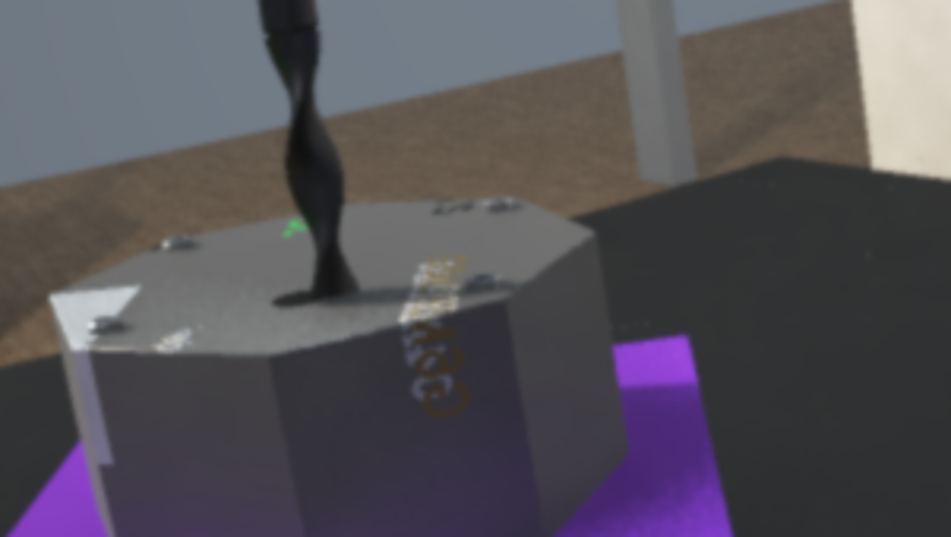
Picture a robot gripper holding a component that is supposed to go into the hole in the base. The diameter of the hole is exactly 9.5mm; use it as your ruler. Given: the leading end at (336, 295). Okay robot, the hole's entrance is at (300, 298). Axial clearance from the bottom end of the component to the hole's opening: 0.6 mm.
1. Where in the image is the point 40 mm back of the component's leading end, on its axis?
(292, 40)

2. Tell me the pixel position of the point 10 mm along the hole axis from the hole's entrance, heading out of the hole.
(289, 237)

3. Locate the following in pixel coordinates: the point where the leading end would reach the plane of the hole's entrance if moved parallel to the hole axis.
(336, 298)

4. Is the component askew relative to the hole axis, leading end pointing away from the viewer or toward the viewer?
Toward

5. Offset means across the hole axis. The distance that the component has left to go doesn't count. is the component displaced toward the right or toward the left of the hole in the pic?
toward the right

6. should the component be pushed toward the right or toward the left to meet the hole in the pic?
toward the left

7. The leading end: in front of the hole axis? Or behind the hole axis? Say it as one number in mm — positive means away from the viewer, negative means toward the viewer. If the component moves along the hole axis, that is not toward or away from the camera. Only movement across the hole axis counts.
-3.8
